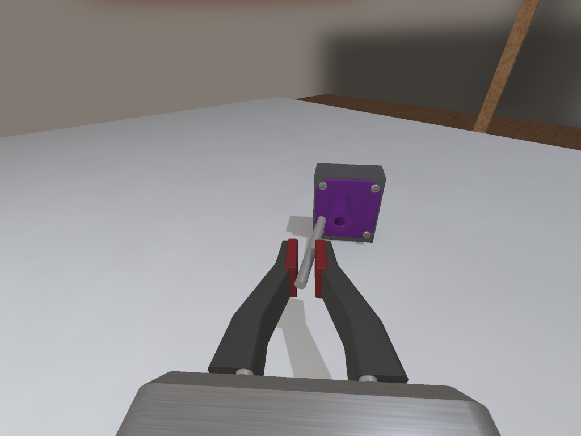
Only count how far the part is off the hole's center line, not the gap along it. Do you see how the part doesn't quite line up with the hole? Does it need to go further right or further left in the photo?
It needs to go further right.
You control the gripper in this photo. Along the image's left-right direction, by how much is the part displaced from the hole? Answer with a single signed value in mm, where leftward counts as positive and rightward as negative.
+12.2 mm
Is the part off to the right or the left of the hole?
It's off to the left.
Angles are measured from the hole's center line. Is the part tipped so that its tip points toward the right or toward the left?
Its tip points toward the right.
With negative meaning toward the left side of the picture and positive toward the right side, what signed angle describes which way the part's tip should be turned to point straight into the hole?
-7°
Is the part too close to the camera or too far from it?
Too close
